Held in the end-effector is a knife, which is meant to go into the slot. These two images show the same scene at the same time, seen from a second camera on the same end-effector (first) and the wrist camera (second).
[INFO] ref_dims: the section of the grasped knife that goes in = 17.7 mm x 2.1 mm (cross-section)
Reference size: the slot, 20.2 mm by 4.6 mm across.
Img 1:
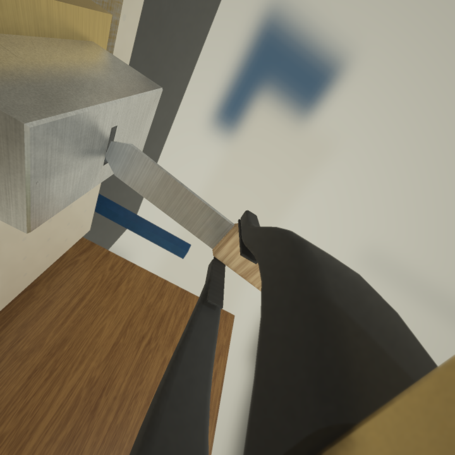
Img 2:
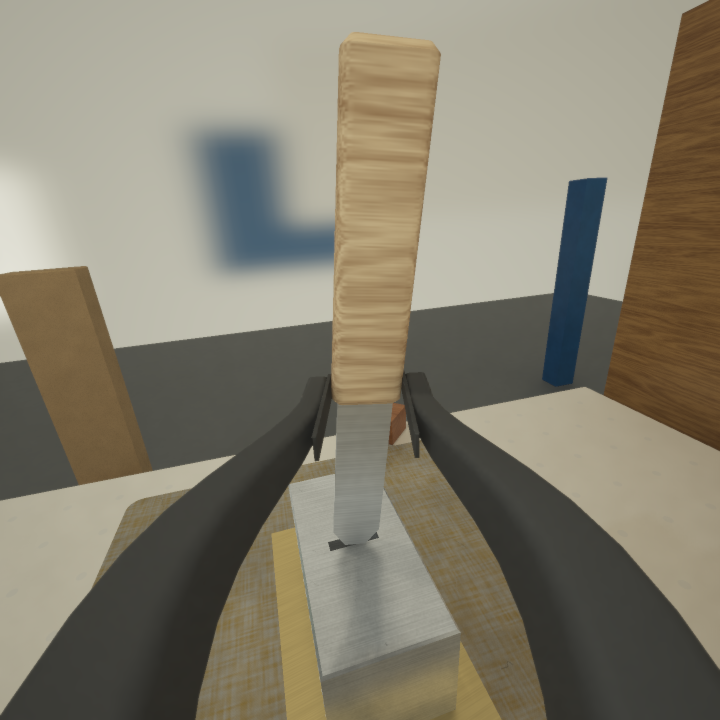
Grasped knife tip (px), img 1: (108, 148)
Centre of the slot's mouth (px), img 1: (110, 146)
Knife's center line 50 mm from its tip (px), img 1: (196, 216)
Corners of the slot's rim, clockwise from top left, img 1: (111, 127), (117, 125), (108, 162), (103, 165)
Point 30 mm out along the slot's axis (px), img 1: (168, 181)
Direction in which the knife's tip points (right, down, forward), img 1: [-0.78, -0.61, -0.13]
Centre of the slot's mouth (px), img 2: (353, 540)
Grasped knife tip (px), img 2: (355, 542)
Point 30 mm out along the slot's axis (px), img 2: (348, 479)
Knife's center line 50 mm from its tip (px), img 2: (362, 441)
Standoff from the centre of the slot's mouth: 1 mm
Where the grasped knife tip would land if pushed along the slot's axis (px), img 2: (355, 544)
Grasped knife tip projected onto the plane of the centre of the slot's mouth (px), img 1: (107, 148)
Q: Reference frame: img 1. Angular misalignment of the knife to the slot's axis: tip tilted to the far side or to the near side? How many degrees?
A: Far side, 2°
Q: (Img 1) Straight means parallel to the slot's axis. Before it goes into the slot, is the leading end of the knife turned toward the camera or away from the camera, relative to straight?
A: away
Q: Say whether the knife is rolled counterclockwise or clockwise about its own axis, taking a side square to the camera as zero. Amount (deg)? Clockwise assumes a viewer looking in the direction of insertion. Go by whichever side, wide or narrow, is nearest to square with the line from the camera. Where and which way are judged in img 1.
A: Counterclockwise, 30°
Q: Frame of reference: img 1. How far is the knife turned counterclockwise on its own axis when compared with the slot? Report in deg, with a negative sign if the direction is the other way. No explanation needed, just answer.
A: -8
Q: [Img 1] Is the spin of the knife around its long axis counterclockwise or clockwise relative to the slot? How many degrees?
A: Clockwise, 8°
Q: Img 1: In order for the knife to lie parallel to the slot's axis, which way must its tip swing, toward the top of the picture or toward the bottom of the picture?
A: Down
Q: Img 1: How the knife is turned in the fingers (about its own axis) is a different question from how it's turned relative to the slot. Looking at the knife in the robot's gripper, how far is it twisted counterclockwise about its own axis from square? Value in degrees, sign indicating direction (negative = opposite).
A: 10
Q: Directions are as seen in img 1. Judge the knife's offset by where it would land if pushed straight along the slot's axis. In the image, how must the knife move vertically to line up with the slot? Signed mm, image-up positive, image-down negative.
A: +1 mm
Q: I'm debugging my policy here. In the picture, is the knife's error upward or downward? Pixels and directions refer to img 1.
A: Downward
